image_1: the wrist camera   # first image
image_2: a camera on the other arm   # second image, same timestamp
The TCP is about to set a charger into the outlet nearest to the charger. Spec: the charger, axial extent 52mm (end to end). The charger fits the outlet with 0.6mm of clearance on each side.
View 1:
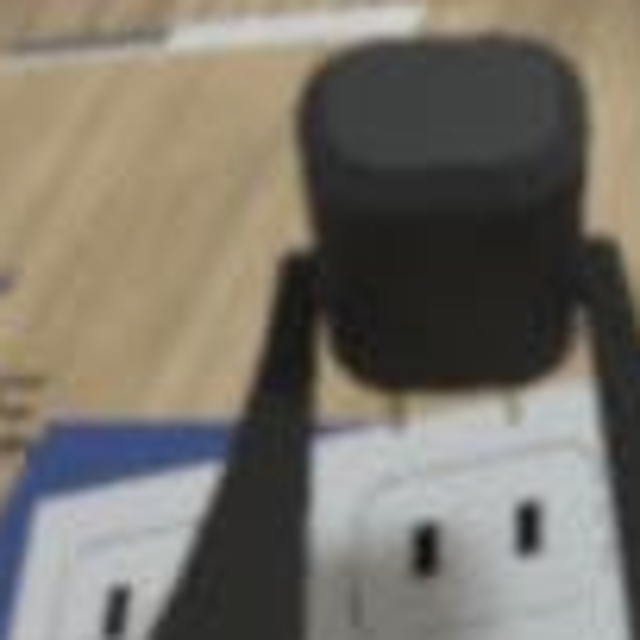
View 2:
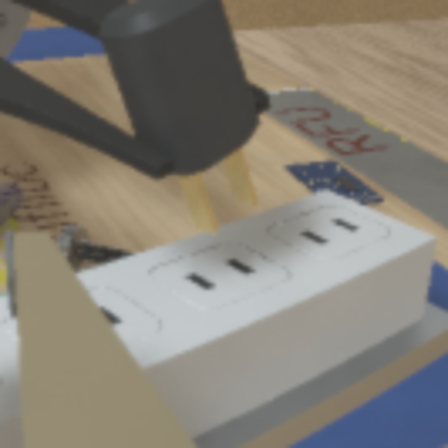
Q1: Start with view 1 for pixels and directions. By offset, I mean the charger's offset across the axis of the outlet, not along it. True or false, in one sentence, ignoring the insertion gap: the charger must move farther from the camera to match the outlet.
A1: False, it must not move farther from the camera.

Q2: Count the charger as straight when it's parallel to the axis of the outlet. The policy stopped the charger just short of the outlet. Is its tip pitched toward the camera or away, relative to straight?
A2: Its tip is pitched away from the camera.

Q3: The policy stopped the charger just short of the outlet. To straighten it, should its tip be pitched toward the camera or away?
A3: Its tip should be pitched toward the camera.

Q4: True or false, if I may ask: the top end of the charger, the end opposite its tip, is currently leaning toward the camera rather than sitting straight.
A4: True

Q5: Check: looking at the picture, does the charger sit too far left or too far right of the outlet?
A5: Too far right

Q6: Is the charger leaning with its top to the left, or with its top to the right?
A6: Top to the right
